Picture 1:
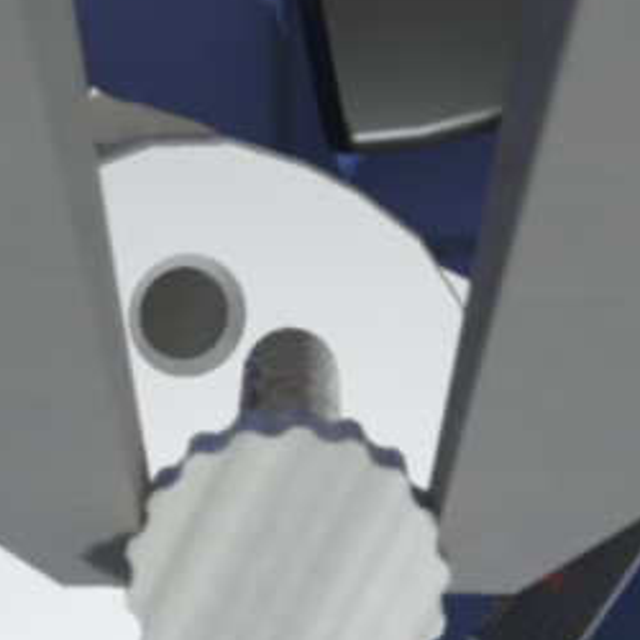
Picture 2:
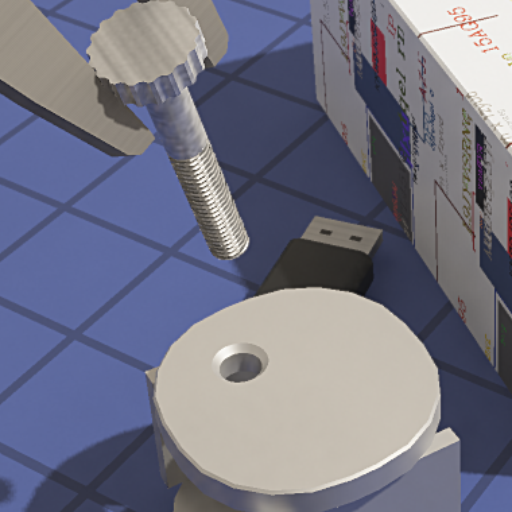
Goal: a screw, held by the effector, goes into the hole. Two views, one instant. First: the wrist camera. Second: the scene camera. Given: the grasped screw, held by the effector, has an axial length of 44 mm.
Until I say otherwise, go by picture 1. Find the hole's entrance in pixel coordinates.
[187, 316]
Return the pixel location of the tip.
[290, 374]
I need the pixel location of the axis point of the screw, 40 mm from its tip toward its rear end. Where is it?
[287, 562]
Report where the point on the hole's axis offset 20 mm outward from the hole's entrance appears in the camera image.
[268, 369]
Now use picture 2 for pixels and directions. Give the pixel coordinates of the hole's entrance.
[240, 362]
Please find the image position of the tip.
[229, 244]
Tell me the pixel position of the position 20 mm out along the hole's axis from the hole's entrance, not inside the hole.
[228, 260]
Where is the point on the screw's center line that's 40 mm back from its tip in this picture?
[151, 62]
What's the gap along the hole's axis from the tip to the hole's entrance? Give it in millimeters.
22.5 mm
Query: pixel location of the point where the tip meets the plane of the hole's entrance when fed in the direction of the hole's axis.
[242, 359]
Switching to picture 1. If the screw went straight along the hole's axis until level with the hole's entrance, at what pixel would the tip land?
[196, 313]
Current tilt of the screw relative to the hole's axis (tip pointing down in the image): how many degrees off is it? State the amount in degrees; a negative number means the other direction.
-1.2
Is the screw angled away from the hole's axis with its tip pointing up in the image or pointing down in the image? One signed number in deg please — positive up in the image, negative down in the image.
1.2
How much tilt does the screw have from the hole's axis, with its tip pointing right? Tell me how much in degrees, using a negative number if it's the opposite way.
17.1
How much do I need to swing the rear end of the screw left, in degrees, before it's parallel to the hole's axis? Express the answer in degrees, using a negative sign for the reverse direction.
-17.1
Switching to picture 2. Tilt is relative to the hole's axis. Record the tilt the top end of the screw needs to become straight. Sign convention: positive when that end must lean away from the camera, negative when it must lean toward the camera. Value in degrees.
13.7°
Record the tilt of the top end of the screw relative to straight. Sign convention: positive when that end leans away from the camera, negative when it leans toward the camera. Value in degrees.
-13.7°
